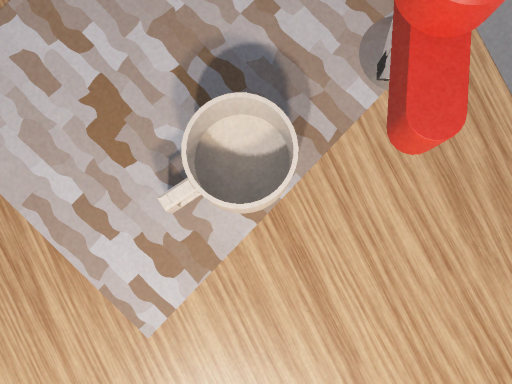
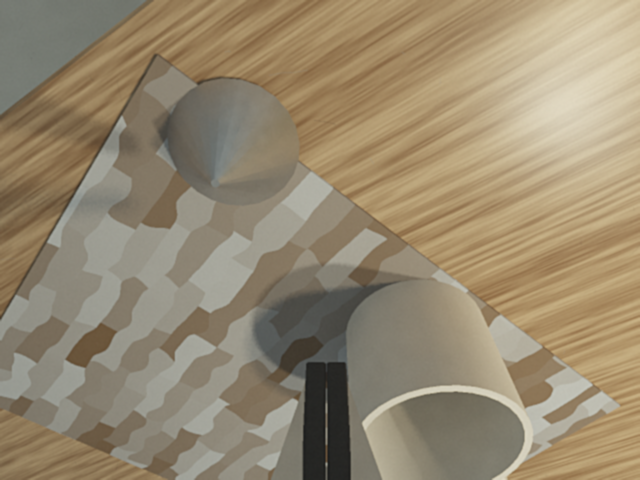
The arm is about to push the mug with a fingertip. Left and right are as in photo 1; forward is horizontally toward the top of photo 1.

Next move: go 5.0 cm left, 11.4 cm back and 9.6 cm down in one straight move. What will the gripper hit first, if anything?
Nothing
